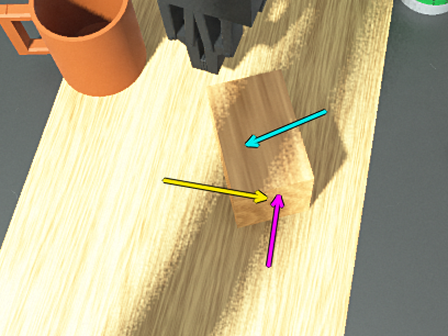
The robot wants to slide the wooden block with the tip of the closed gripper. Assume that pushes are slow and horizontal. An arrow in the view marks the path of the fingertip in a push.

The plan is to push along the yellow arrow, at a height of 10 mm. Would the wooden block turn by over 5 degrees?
Yes.
